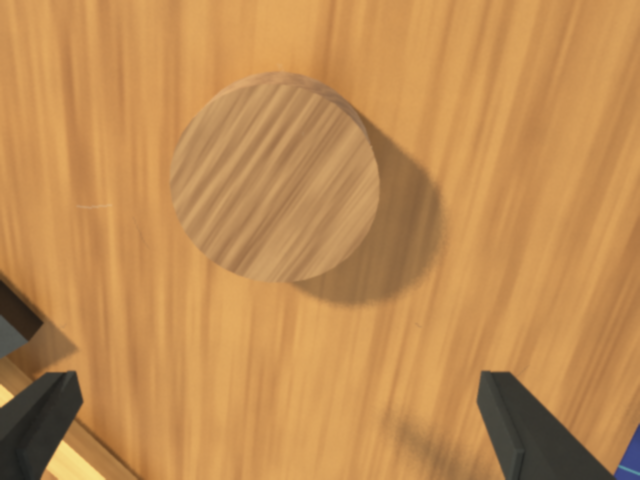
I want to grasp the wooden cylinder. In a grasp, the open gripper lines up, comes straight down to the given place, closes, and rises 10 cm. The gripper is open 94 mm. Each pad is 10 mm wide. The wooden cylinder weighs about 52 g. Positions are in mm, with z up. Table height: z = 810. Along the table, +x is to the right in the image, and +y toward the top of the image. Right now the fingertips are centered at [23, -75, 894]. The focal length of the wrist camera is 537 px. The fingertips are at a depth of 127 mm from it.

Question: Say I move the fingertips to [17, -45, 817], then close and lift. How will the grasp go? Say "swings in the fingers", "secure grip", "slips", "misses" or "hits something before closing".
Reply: secure grip
